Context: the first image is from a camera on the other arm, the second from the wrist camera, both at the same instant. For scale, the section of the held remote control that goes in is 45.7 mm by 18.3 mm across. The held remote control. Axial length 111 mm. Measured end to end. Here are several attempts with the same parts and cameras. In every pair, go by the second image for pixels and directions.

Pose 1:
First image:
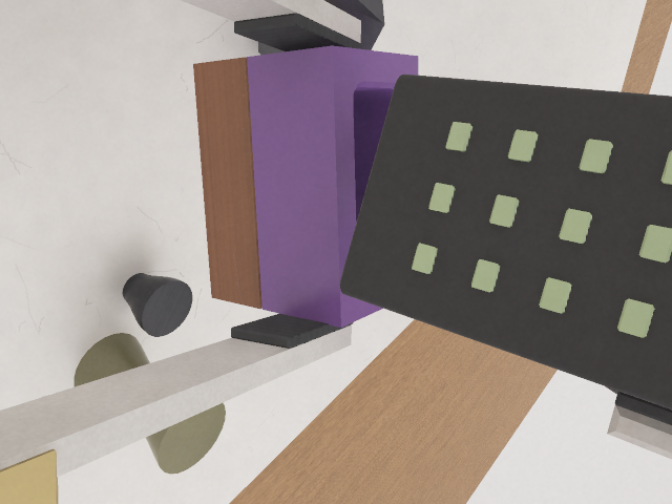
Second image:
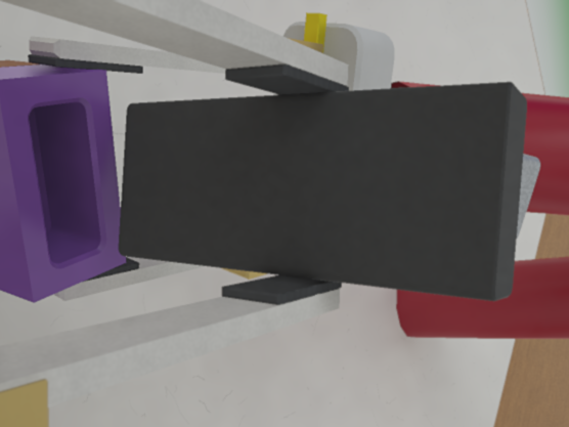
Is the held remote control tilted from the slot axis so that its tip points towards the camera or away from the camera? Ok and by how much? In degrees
3 degrees away
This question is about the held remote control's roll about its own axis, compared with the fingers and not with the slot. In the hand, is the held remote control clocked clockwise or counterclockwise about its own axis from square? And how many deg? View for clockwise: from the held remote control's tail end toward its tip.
4 degrees clockwise
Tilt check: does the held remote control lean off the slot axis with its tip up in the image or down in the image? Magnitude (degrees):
7 degrees down
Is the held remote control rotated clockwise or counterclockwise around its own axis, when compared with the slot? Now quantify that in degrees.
19 degrees clockwise
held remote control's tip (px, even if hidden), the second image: (144, 182)
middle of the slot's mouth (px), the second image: (70, 184)
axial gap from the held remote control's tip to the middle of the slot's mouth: 13 mm

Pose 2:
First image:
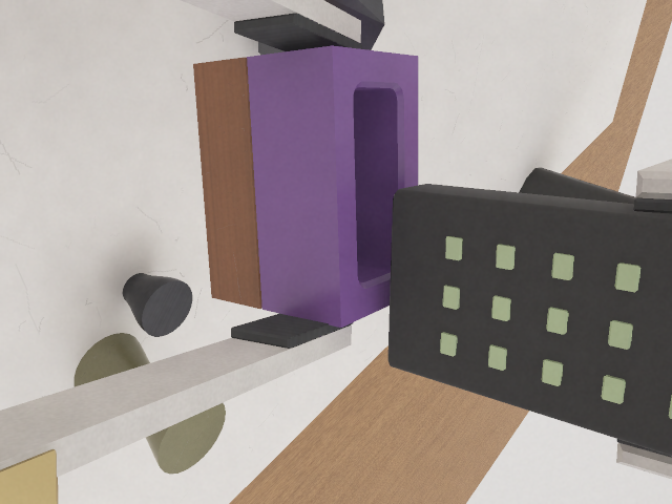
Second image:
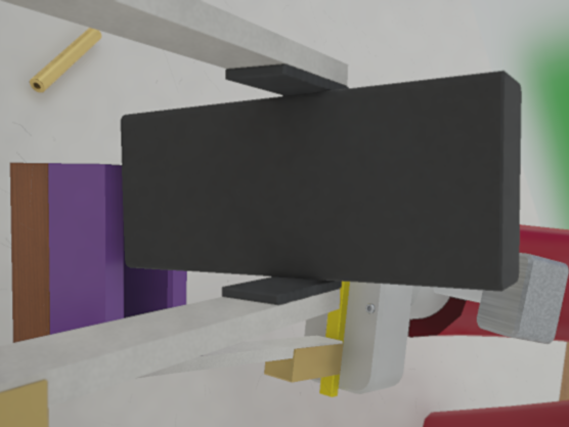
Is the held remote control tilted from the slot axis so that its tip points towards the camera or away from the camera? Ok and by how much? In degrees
0 degrees
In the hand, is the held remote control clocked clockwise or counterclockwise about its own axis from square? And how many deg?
0 degrees
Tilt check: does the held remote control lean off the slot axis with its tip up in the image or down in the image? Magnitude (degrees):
3 degrees down
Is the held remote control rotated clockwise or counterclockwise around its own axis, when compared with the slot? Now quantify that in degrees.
0 degrees
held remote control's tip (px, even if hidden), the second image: (144, 191)
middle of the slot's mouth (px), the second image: (149, 263)
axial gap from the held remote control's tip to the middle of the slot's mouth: 4 mm
